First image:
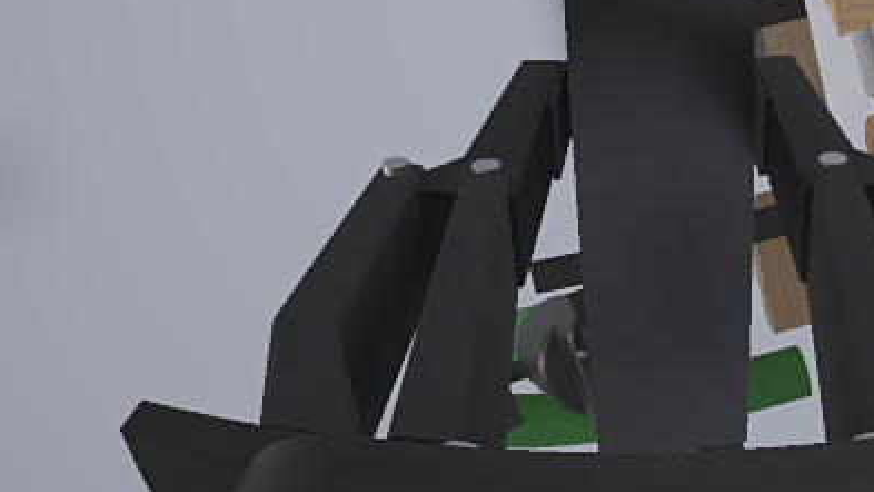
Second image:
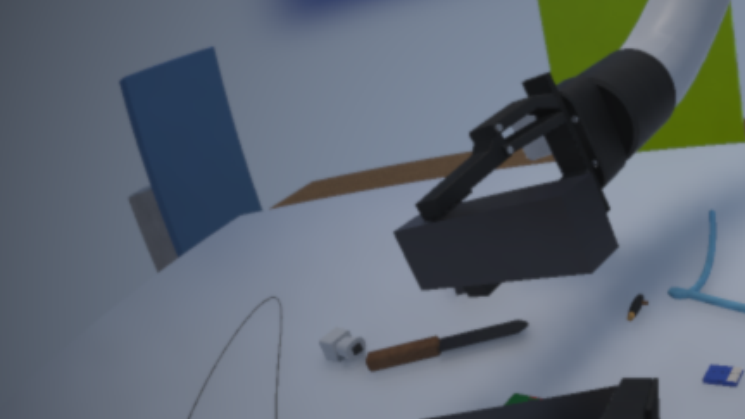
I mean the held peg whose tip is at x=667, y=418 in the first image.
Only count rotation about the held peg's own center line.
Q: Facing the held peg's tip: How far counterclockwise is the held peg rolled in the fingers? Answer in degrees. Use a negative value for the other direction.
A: -6
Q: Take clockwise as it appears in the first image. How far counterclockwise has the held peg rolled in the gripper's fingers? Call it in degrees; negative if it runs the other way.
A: 6
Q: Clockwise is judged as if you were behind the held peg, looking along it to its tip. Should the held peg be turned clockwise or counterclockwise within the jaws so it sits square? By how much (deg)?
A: Clockwise, 6°
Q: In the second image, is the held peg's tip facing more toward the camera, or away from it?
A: Toward
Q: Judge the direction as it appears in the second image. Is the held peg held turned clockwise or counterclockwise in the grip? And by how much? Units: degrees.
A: Clockwise, 6°
